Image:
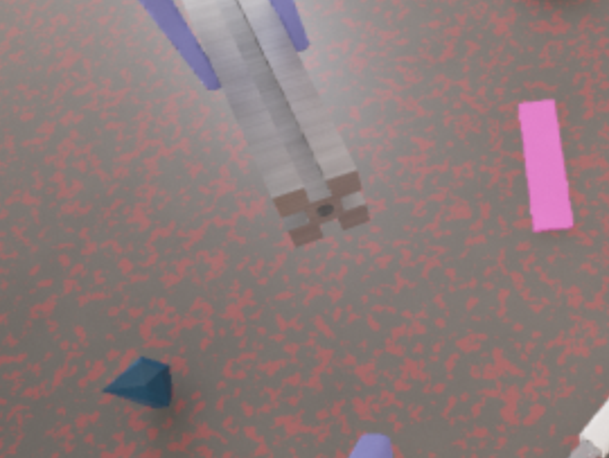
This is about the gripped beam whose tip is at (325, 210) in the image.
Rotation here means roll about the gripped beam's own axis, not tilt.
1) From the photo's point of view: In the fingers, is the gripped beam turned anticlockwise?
No

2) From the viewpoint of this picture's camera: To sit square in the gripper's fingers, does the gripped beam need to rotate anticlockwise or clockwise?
Anticlockwise
